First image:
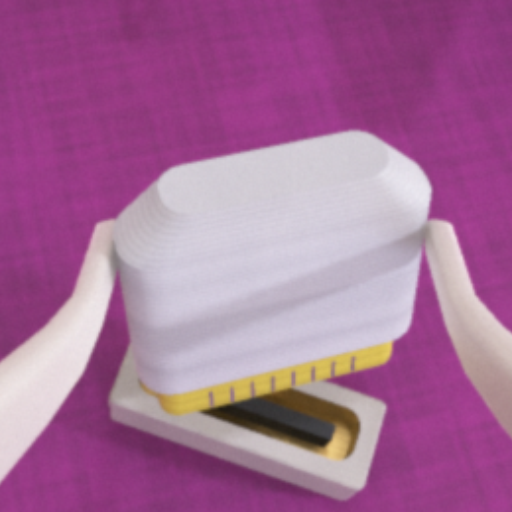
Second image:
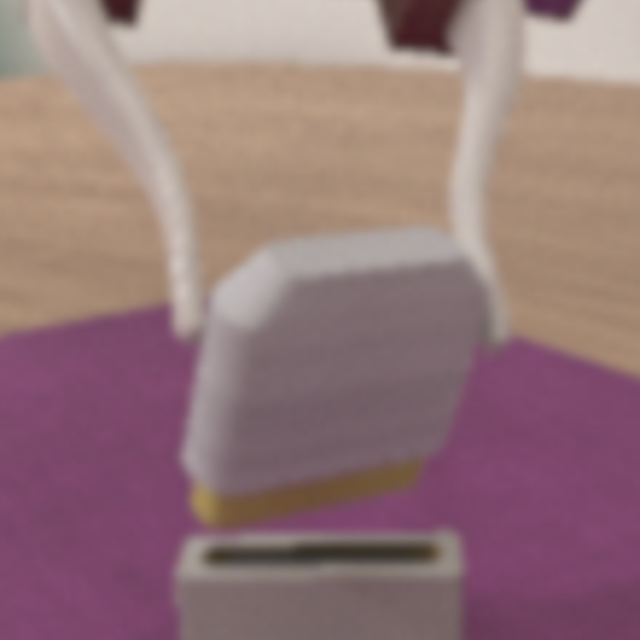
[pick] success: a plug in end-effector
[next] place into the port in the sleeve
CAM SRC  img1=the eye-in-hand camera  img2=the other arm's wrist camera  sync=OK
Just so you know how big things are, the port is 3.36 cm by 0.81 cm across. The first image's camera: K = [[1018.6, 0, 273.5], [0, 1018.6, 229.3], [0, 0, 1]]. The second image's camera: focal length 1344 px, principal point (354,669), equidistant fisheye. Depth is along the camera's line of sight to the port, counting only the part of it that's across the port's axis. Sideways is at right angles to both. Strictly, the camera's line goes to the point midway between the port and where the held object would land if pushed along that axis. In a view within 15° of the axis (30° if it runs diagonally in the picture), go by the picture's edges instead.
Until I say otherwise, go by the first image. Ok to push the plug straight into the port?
No. Tilt the plug's top 16° to the right and 15° toward the viewer, pivoting on its lower end. Turn it 33° clockwise, as seen from its top. Shift the plug 0.8 mm to the left and 3.1 mm toward the viewer. Then guide it straight in.
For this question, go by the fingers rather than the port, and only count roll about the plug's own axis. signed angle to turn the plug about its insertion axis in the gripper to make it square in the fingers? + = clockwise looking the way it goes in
+17°
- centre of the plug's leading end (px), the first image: (274,368)
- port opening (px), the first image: (250,401)
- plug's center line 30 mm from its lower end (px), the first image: (274,219)
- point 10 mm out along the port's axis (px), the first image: (258,385)
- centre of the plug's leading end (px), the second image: (308,491)
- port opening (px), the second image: (321,553)
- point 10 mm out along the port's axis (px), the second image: (318,487)
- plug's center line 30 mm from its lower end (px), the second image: (355,304)
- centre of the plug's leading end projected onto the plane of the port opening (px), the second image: (310,562)
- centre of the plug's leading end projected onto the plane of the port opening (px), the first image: (264,386)
